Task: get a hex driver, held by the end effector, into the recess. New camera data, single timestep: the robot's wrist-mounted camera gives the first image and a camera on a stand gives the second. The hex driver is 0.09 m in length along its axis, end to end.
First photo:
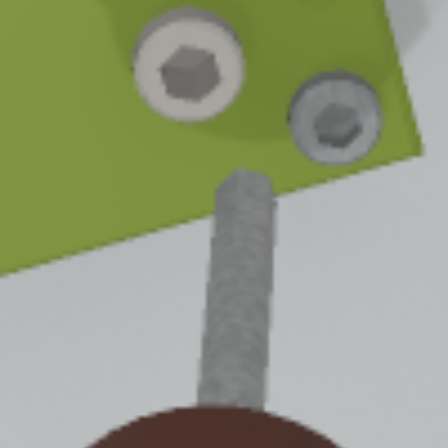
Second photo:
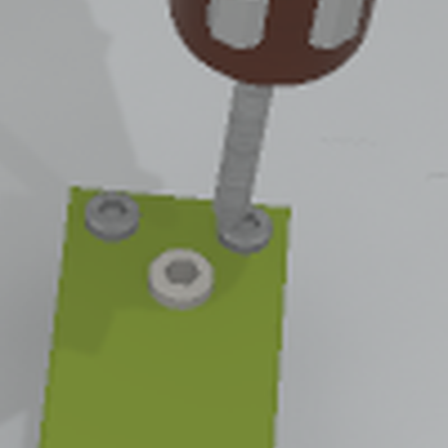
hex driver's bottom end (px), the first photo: (246, 192)
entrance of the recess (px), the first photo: (190, 74)
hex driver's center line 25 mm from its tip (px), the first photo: (231, 403)
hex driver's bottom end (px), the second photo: (230, 210)
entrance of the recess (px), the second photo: (181, 271)
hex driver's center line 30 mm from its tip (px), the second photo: (258, 60)
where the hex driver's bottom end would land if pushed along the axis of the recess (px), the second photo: (222, 264)
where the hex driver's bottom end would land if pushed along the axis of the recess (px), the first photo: (233, 127)
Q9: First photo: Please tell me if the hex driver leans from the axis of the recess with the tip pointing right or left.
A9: right
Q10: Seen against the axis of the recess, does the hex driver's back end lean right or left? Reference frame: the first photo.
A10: left
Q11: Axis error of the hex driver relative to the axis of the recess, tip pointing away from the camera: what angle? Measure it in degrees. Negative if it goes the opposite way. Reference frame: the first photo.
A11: -2
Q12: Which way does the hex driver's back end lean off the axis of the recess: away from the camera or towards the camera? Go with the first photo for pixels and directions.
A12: away
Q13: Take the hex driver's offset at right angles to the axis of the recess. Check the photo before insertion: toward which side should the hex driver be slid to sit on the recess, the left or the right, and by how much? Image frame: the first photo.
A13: The left, 2.2 mm
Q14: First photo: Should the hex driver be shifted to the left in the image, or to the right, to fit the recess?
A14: It should be shifted to the left.
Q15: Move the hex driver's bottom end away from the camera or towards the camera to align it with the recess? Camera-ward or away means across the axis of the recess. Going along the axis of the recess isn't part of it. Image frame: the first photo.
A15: towards
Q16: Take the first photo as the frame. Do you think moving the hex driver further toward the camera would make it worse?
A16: No
